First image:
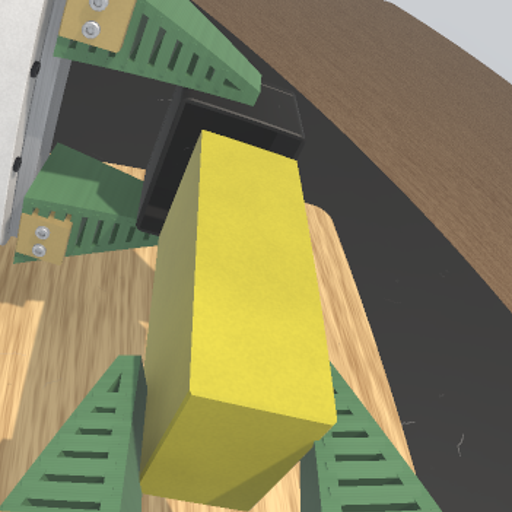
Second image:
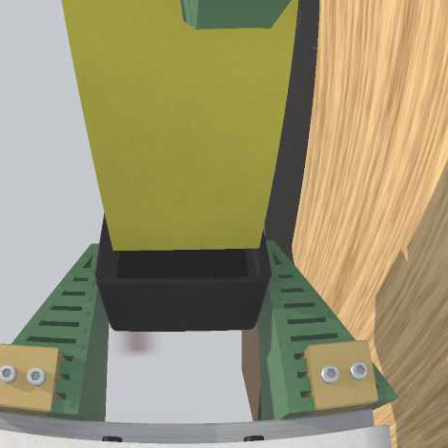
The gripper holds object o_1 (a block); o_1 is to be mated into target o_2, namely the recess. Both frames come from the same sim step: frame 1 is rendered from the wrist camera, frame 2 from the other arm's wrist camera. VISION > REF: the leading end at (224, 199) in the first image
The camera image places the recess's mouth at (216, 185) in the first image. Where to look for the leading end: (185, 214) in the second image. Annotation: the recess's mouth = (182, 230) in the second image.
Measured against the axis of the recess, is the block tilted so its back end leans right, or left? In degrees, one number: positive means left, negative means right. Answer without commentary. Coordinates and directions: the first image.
0
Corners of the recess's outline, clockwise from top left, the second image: (111, 193), (251, 190), (267, 275), (98, 278)
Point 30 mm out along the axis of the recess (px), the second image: (180, 150)
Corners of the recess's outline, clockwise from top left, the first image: (186, 102), (301, 141), (240, 256), (139, 228)

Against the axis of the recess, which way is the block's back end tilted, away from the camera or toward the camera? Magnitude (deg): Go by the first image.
0°

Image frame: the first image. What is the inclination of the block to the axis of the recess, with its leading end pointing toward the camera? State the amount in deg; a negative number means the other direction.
0
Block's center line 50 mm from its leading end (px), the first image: (224, 325)
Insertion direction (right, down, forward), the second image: [0.07, 0.67, 0.74]

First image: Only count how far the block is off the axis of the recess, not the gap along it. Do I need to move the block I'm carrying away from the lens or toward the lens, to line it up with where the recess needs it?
I need to move it toward the lens.
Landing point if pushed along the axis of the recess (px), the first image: (224, 191)
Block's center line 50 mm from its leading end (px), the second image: (181, 55)

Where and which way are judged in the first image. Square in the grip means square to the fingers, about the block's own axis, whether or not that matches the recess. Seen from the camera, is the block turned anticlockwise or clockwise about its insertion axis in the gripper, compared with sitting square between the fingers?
Clockwise

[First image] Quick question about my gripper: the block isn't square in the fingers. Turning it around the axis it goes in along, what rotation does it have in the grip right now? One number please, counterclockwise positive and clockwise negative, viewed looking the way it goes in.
-20°

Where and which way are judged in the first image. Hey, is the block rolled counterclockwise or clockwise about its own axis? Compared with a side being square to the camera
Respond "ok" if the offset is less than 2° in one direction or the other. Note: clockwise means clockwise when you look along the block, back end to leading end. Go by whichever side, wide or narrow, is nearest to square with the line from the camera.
Clockwise
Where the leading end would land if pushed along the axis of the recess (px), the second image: (185, 223)
